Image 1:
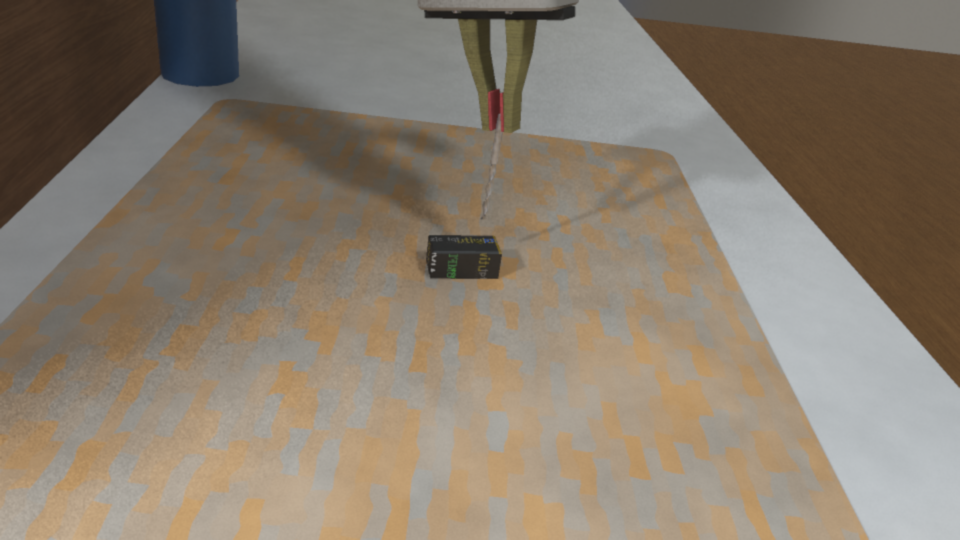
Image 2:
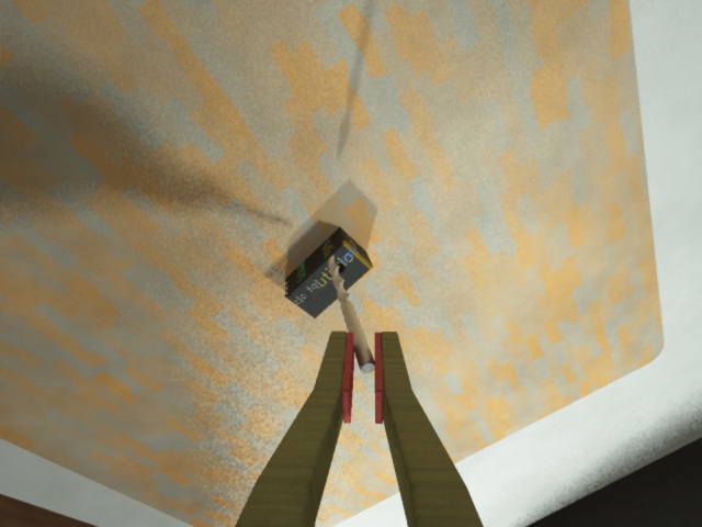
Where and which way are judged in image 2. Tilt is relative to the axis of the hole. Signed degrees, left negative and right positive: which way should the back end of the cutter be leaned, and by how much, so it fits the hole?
-2.6°
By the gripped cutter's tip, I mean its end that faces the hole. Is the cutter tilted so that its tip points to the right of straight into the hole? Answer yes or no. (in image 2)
no
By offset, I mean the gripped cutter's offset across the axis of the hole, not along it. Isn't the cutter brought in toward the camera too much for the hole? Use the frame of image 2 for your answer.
Yes
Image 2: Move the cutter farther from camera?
Yes
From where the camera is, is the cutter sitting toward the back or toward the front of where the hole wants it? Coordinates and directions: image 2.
front
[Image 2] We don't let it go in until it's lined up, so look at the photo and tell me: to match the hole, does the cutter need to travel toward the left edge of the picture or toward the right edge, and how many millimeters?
Toward the right edge, 2.9 mm
